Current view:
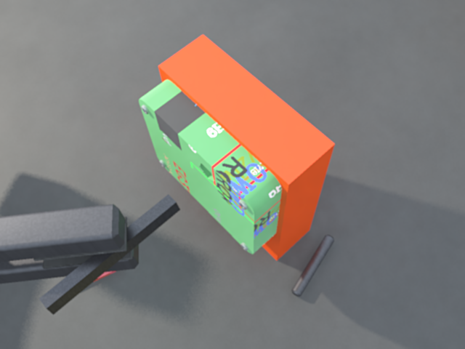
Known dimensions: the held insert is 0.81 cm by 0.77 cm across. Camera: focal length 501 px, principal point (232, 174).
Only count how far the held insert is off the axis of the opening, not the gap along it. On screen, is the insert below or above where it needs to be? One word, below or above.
below
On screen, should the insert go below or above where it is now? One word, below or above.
above
